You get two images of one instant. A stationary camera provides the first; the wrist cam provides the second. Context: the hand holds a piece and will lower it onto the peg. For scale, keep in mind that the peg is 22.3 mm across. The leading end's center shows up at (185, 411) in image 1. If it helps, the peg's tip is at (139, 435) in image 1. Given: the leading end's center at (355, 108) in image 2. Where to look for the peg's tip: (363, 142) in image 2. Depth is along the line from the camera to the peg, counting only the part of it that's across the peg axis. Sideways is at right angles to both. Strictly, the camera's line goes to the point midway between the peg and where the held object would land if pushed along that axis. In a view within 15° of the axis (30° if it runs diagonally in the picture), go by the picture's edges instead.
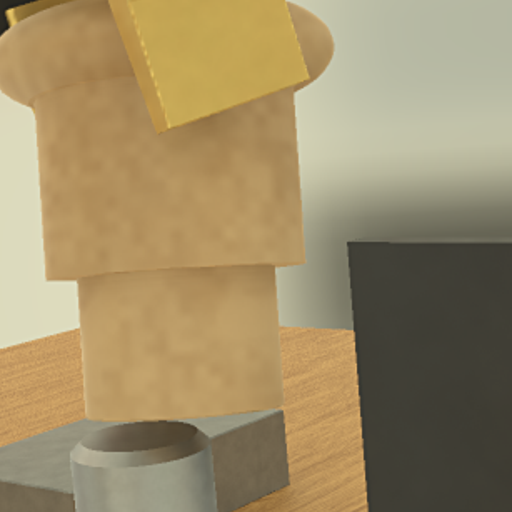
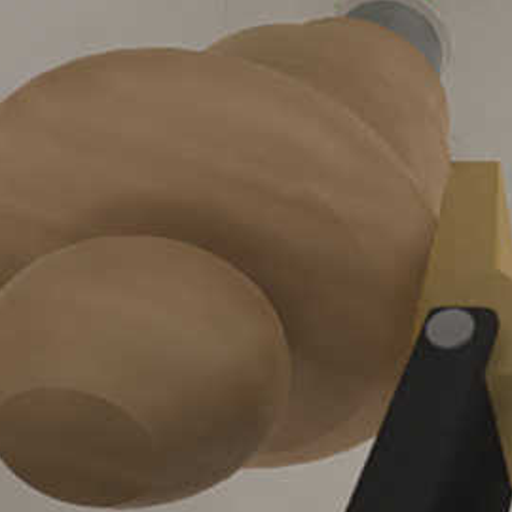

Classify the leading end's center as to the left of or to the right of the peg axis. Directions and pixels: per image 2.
Left

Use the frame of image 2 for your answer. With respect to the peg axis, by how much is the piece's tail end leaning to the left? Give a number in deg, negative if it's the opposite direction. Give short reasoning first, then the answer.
Leading end at (355, 108)
50 mm back along its center line: (237, 253)
If it were straight, that would be at (304, 276)
The difference has a component of 71.6 px to the left
At about 8.79 px/mm, that's 71.6 / 8.79 = 8.1 mm
Its tail end leans asin(8.1 / 50) = 9° that way, so its leading end points to the right
Answer: 9

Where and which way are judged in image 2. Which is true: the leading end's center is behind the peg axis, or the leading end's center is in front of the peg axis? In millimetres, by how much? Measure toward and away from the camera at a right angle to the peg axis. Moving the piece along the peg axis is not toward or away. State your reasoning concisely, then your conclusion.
Image 2: leading end at (355, 108), peg at (363, 142)
Image 1: leading end at (185, 411), peg at (139, 435)
Let g be the gap along the axis, d the offset away from image 2's camera, and s the offset to the right in image 2
s ≈ -2.8 mm
In image 2 it looks -5.3 mm out along the axis: 0.47 g + 0.88 d + 0.01 s = -5.3
In image 1 it looks 3.0 mm out along the axis: 0.97 g + 0.03 d - 0.24 s = 3.0
Solving: g = 2.6 mm, d = -7.4 mm
Answer: In front, 7.4 mm

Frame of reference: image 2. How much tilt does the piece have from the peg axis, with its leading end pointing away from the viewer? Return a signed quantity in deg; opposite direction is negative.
1
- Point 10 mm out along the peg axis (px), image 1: (133, 373)
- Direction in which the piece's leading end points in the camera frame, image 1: [0.07, 1.00, -0.03]
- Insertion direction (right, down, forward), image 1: [0.09, 0.99, 0.13]
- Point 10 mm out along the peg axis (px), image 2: (356, 169)
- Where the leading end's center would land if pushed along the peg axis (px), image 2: (357, 101)
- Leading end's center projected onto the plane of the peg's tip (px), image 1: (187, 427)

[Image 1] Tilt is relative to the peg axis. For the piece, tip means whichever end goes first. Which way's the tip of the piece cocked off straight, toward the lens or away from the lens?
Toward

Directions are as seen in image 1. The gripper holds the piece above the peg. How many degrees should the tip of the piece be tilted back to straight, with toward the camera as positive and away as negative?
-9°
